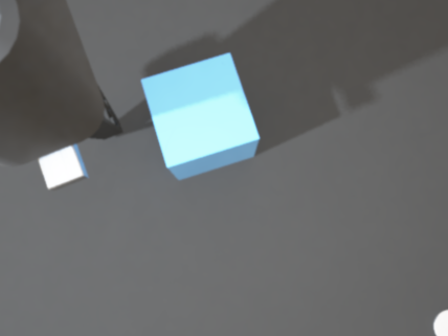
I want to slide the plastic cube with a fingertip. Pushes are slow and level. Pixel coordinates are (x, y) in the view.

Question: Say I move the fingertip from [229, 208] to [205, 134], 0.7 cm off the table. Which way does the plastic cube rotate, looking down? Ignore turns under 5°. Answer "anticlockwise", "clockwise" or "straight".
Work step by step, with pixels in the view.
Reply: In the view, it goes mostly up.
The center of mass is at [202, 121]. Projected to the push's height, it's at [204, 129].
The push's line passes through the center of mass.
Pushing up, through the center of mass, slides it with almost no turn.
Answer: straight
